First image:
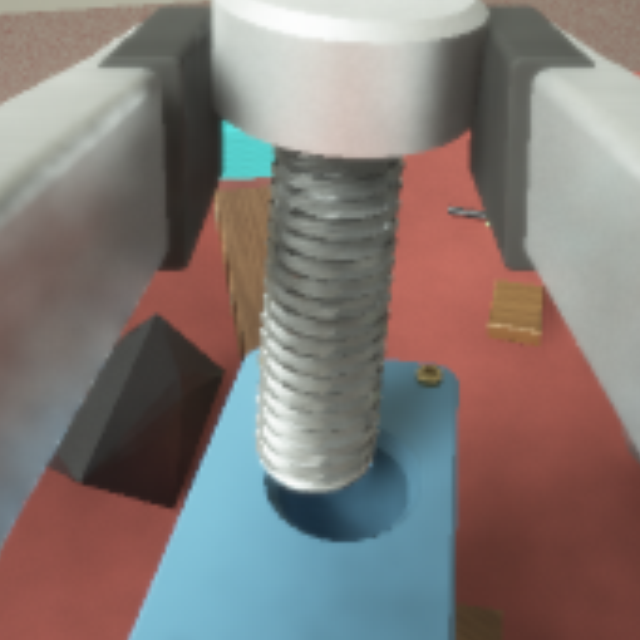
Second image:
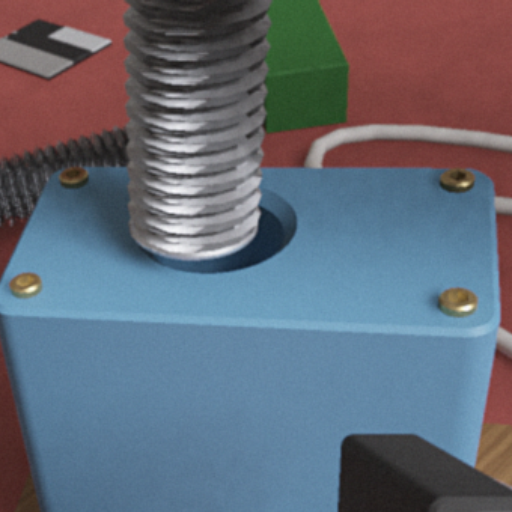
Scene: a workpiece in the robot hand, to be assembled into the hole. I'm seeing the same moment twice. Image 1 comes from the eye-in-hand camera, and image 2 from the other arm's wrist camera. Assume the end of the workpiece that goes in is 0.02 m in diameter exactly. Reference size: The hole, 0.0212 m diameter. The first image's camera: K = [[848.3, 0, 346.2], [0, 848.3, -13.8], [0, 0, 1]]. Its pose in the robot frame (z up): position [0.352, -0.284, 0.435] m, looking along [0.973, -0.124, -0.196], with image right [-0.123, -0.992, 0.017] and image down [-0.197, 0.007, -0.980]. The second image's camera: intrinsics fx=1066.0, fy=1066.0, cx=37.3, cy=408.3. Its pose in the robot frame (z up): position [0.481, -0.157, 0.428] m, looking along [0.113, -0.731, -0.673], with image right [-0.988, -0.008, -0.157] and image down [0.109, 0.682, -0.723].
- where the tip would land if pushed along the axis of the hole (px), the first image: [315, 461]
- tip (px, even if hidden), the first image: [315, 446]
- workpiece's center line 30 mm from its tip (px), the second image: [196, 36]
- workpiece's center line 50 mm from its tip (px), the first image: [337, 168]
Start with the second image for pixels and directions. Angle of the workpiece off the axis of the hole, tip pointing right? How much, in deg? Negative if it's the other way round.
-4.1
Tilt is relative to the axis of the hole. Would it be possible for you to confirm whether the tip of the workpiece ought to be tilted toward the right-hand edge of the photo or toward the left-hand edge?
It ought to be tilted toward the right-hand edge.
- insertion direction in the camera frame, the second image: [0.16, 0.72, 0.67]
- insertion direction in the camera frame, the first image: [-0.02, 0.98, 0.20]
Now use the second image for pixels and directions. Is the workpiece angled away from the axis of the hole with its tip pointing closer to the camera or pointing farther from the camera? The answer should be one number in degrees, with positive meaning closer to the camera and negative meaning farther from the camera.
3.1
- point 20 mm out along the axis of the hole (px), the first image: [345, 364]
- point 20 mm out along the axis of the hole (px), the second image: [209, 110]
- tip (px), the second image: [193, 228]
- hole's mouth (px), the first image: [343, 476]
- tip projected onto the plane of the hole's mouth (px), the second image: [194, 243]
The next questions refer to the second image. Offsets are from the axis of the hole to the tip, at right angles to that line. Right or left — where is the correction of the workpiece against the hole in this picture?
Right
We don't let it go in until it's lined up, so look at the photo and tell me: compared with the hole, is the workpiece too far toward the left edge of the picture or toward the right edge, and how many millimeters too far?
Toward the left edge, 3.4 mm
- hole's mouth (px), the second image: [215, 225]
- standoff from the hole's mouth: 2.8 mm
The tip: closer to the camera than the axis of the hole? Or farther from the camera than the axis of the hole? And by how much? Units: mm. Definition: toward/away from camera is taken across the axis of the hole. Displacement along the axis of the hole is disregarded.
closer, 4.4 mm
